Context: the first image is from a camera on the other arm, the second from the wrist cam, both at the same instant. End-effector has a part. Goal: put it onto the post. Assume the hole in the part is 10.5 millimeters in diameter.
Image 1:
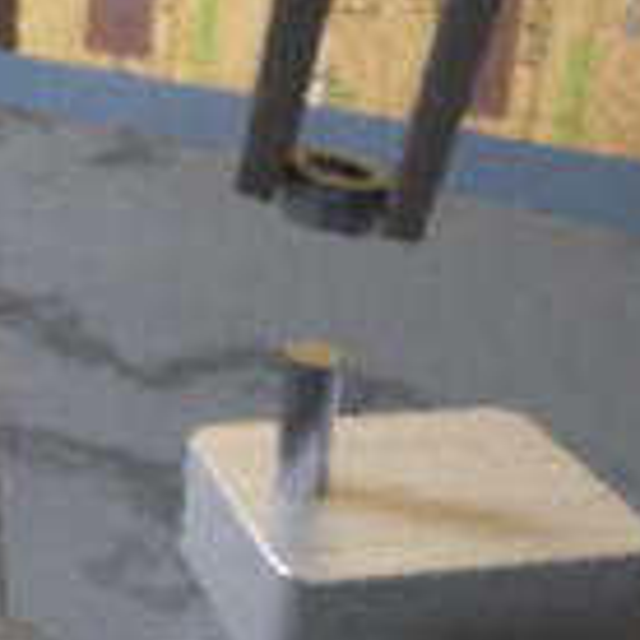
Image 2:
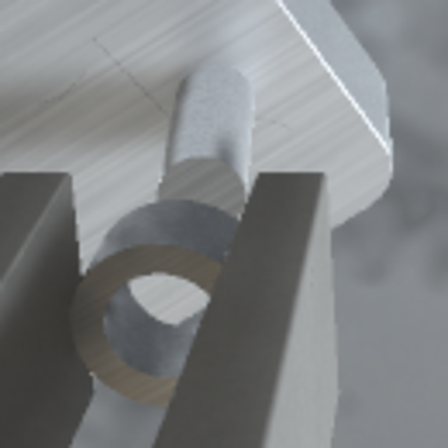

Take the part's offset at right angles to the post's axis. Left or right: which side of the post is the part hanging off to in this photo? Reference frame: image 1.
left
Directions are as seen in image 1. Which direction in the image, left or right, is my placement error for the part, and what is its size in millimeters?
Left, 0.8 mm
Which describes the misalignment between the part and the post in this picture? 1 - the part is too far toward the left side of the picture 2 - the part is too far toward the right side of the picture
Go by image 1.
1
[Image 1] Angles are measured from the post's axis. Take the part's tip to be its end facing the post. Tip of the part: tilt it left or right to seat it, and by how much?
Right by 7.8°
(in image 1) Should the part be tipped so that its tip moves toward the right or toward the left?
Its tip should move toward the right.
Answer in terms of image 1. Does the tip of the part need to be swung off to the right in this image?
Yes.
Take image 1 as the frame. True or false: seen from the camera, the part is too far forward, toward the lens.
True
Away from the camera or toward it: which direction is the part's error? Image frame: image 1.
Toward the camera.
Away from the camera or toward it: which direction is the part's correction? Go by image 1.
Away from the camera.
